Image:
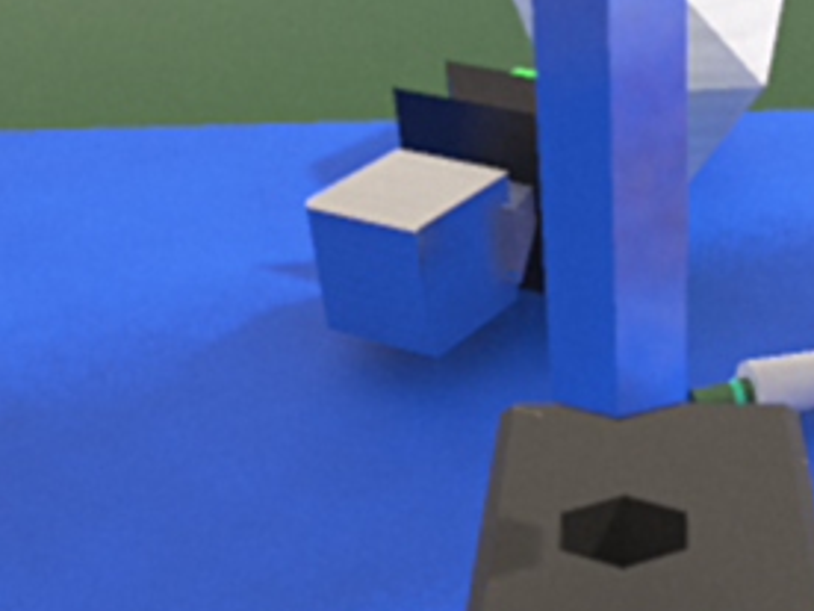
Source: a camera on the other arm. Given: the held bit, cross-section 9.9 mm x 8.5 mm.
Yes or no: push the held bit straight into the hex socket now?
Yes. It's lined up and straight, so push it straight in.
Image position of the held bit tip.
[619, 392]
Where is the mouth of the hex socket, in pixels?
[623, 530]
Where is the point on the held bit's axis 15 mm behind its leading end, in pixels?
[614, 157]
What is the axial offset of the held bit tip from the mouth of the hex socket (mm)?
10.4 mm
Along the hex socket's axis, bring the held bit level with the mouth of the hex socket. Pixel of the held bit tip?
[622, 531]
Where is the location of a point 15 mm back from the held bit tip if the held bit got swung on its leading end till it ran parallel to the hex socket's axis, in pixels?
[614, 157]
